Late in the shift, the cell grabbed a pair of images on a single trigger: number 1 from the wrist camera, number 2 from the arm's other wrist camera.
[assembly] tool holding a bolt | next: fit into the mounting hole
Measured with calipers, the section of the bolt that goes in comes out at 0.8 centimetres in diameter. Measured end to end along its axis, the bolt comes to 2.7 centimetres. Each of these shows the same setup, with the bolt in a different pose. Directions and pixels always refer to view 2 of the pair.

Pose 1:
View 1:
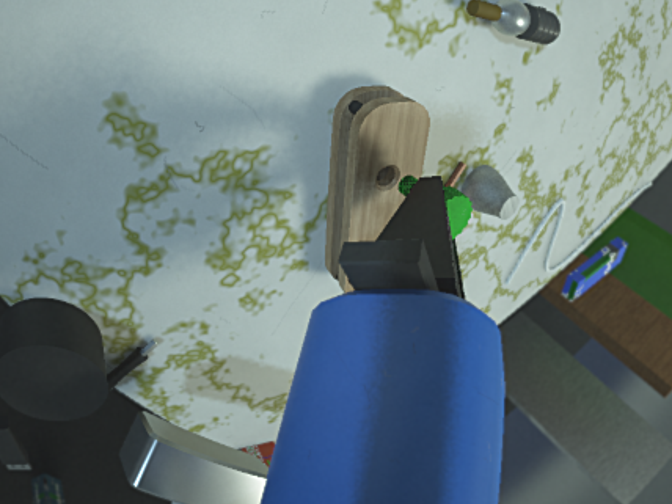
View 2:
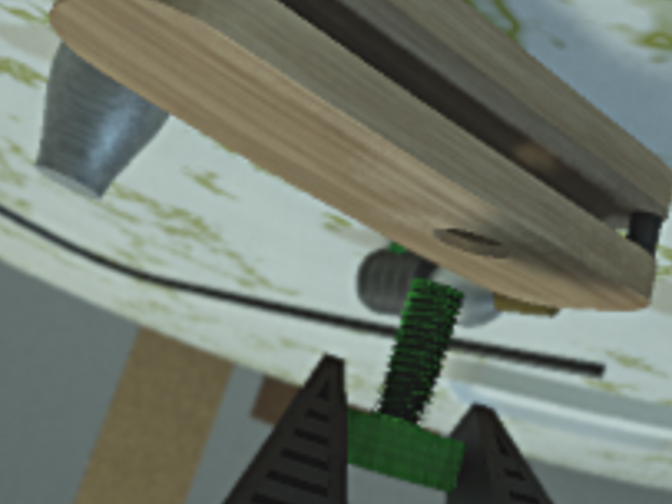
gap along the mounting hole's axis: 0.66 cm

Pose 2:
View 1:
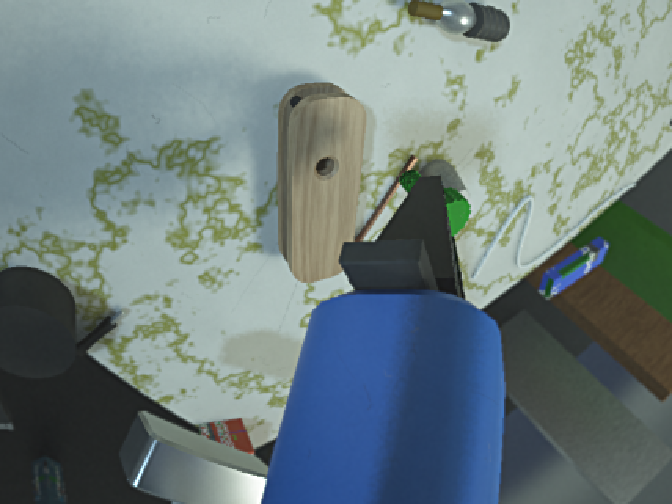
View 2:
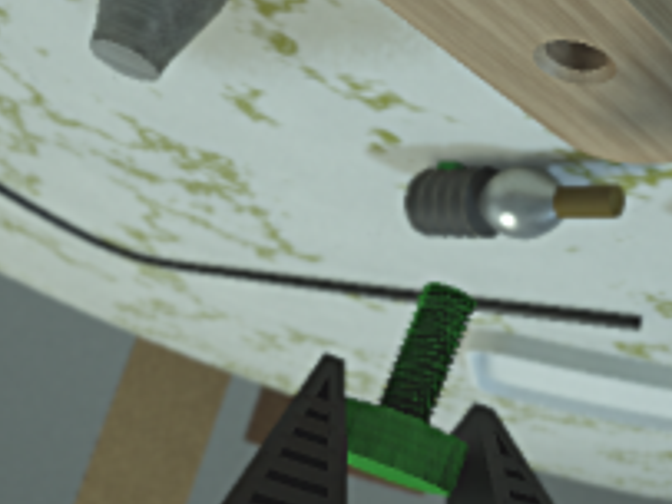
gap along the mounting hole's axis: 2.93 cm

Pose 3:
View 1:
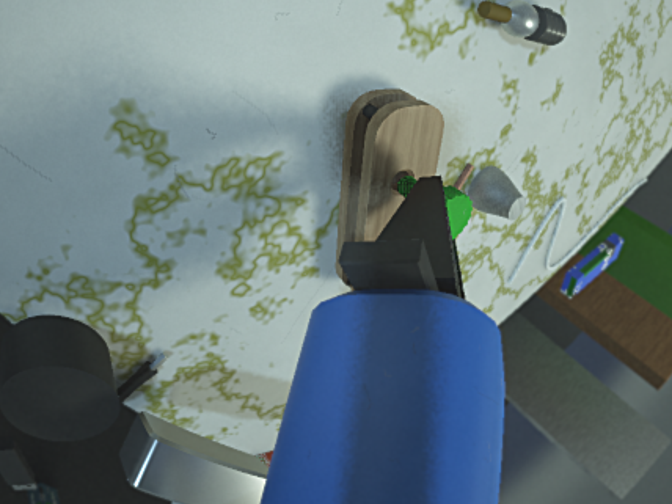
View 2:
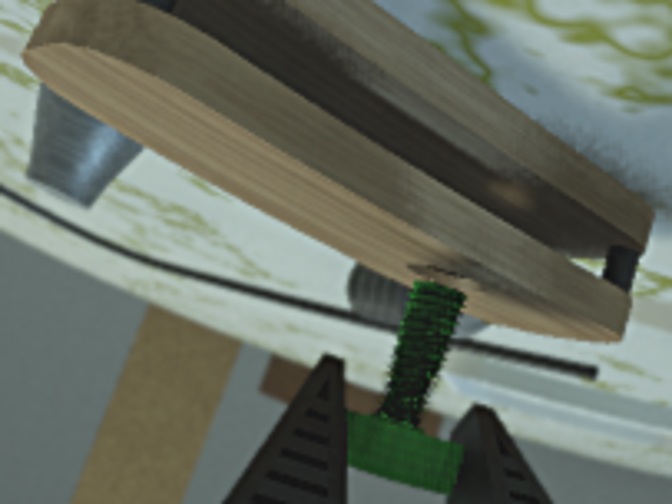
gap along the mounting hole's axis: 0.16 cm

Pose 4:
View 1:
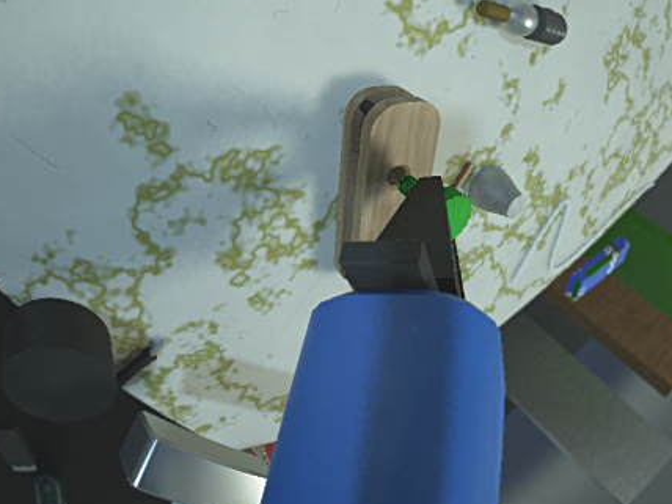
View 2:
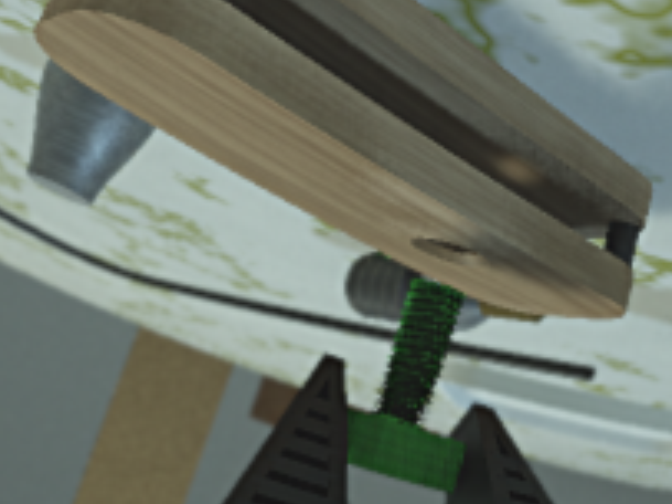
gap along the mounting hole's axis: 0.52 cm
